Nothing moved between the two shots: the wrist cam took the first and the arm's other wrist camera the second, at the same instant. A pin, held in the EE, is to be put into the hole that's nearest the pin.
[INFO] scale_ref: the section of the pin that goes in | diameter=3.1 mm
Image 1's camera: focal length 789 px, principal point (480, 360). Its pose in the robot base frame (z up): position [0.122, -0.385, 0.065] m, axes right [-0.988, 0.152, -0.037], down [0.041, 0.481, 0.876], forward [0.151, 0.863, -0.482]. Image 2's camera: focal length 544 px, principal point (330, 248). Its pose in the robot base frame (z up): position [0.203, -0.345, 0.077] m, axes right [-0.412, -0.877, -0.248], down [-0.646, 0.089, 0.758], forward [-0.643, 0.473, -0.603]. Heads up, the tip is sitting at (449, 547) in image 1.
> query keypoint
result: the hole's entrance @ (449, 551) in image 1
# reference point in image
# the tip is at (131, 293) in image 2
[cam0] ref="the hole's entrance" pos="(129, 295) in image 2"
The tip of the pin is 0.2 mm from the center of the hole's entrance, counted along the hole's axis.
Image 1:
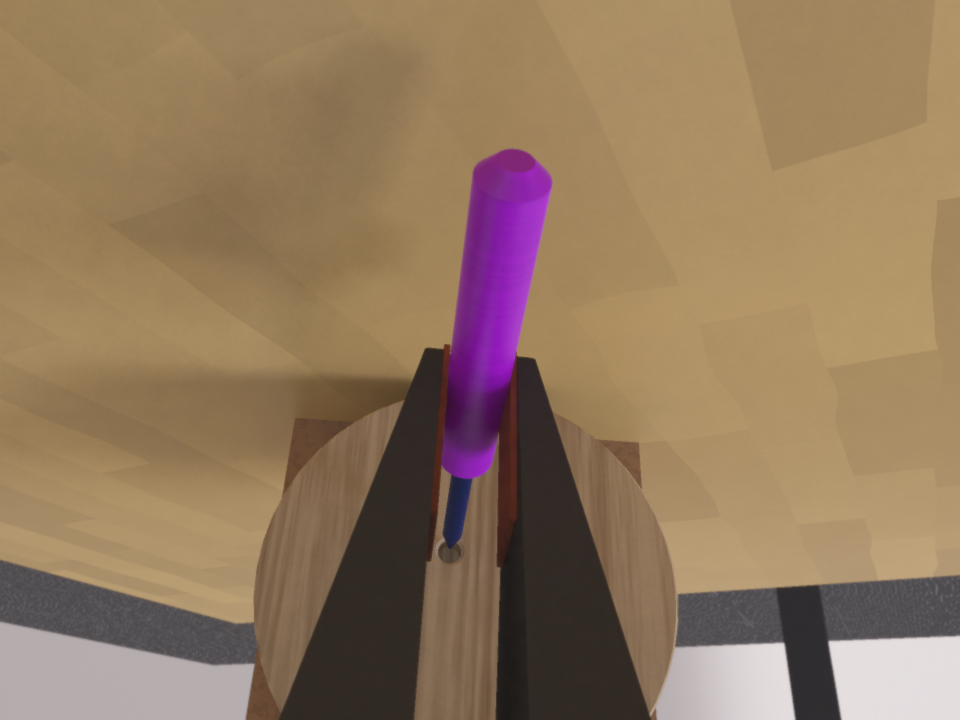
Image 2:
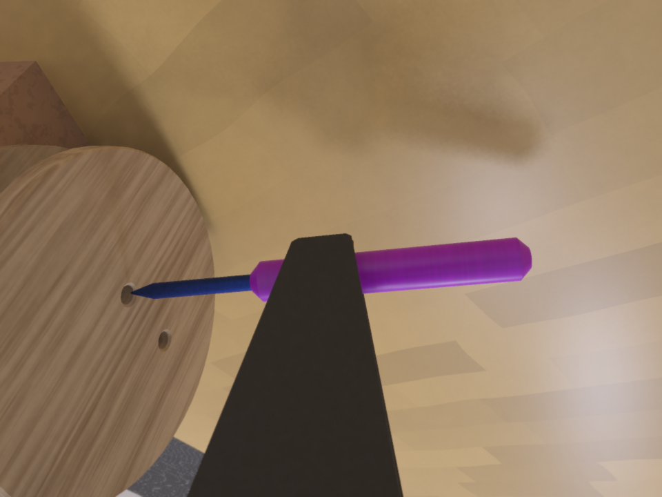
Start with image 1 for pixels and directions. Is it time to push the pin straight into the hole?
Not yet. Tilt the pin's back end 13° to the near side, pivoting on its tip. Then slide it straight in.
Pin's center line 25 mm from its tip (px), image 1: (464, 459)
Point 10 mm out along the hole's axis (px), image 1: (453, 533)
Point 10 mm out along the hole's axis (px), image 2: (174, 300)
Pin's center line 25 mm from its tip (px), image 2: (257, 281)
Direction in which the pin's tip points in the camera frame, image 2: [-0.98, 0.09, 0.15]
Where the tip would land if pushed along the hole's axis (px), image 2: (130, 292)
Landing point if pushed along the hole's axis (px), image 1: (449, 548)
